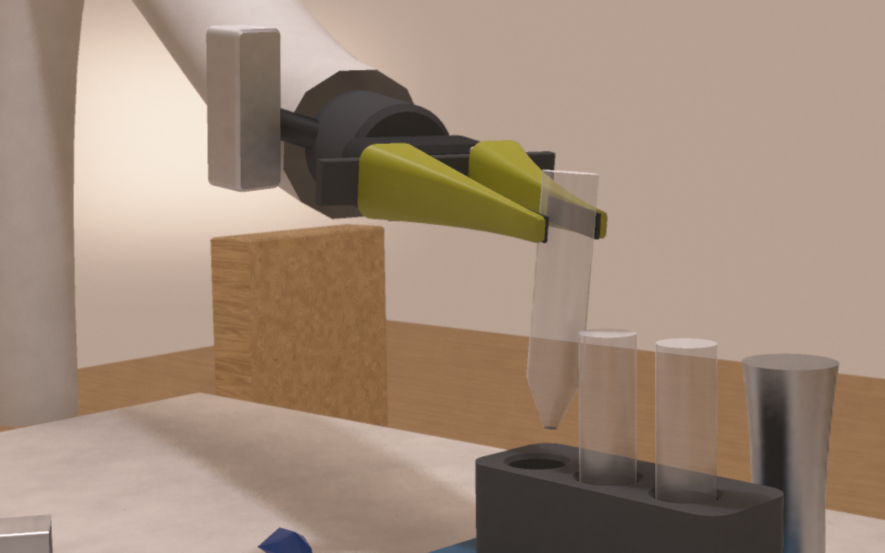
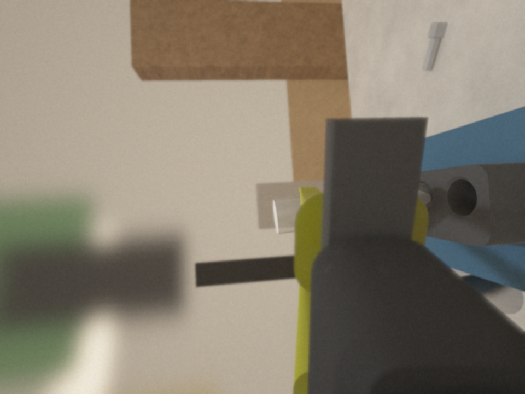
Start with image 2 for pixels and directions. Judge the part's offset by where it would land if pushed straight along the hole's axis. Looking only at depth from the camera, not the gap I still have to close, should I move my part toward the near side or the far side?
Toward the near side.
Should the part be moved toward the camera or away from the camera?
toward the camera
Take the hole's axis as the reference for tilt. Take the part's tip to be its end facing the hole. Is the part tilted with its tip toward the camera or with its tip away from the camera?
It's tilted 3° with its tip toward the camera.
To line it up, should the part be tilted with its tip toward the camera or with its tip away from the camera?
Tilt it 3° with its tip away from the camera.
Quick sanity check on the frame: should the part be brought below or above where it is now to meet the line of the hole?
Below
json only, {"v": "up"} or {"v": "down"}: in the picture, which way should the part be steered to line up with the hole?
{"v": "down"}
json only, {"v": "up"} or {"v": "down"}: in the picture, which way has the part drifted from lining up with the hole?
{"v": "up"}
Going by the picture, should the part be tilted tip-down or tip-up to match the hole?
tip-down
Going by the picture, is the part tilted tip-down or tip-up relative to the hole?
tip-up
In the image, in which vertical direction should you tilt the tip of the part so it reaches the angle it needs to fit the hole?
Down
